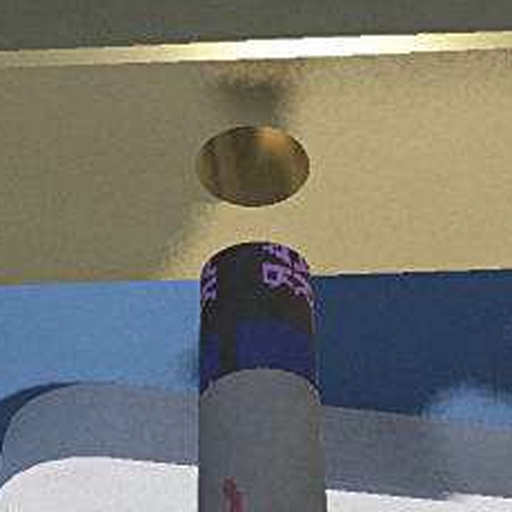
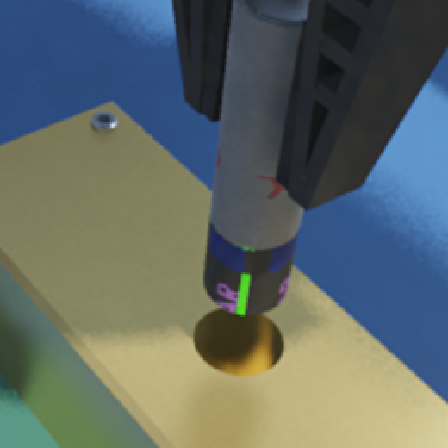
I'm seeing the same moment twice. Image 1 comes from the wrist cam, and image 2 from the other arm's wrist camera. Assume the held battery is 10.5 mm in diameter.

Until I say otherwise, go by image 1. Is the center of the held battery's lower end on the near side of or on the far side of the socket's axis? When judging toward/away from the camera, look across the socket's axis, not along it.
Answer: far side

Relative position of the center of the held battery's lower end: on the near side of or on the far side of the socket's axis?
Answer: far side

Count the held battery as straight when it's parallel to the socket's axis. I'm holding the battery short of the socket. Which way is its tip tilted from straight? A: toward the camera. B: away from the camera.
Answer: A

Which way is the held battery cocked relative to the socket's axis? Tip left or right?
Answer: left

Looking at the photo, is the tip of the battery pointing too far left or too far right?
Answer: It's pointing too far left.

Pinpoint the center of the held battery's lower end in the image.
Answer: [255, 273]

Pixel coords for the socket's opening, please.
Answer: [252, 167]

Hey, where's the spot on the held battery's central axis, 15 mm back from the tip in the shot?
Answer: [260, 439]

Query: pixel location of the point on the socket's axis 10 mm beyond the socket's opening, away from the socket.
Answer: [251, 253]

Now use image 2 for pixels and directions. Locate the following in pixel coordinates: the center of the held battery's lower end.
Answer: [245, 283]

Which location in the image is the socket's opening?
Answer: [238, 340]

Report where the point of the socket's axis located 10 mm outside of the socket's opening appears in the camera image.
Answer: [247, 287]

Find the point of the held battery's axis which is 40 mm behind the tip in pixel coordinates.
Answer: [283, 23]

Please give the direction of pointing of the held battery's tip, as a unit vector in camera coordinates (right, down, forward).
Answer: [-0.01, 0.71, 0.70]

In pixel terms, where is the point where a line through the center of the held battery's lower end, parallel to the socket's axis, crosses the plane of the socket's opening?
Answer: [235, 345]

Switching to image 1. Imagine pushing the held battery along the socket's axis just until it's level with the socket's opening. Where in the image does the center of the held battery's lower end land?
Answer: [257, 173]

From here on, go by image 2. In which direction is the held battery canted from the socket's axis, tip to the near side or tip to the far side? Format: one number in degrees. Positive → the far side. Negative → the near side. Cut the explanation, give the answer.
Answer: 4

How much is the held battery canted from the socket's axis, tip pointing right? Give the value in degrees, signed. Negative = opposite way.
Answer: 0
